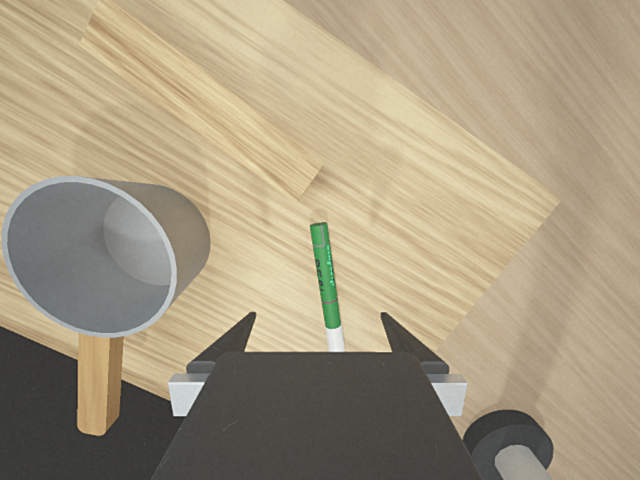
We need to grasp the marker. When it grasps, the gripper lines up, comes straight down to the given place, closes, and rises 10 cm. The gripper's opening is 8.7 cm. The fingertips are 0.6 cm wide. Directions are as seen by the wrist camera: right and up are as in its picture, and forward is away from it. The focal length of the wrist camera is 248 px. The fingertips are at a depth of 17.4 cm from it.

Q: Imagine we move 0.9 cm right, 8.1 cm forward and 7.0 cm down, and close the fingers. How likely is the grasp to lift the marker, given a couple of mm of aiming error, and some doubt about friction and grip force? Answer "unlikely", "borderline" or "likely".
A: unlikely

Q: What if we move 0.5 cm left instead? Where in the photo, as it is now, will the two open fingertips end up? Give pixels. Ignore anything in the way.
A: (249, 314) and (373, 314)

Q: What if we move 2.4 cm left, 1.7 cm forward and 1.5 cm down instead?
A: (230, 327) and (344, 327)
